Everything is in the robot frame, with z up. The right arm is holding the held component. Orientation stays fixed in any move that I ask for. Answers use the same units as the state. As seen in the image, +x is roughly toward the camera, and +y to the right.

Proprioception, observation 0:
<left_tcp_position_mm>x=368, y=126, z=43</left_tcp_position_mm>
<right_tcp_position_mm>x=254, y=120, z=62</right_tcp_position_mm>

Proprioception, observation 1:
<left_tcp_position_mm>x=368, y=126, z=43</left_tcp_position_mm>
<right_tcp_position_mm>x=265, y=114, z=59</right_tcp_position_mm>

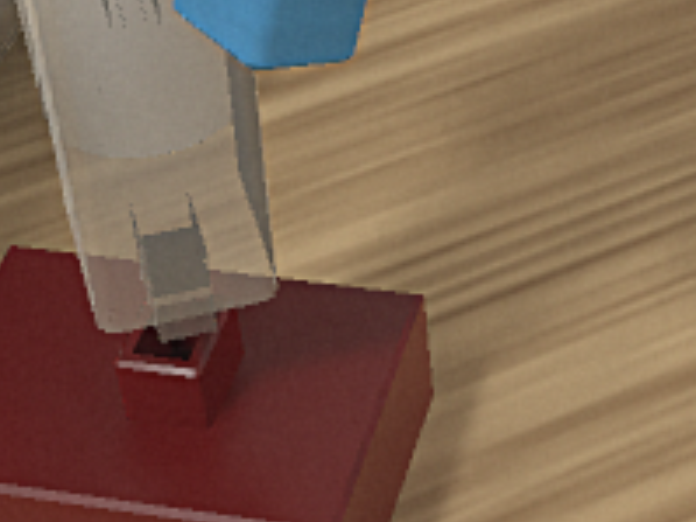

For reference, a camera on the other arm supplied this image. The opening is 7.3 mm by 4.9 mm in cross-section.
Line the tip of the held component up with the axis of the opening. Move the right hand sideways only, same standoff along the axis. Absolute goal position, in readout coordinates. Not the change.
x=263, y=113, z=59
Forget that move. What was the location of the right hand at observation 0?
x=254, y=120, z=62
